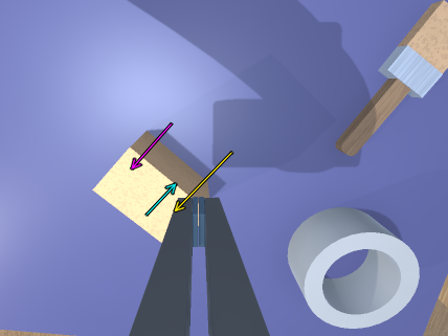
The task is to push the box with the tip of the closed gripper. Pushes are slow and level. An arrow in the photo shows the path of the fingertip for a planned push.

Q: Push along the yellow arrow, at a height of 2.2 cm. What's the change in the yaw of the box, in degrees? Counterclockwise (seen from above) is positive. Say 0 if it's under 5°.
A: -48
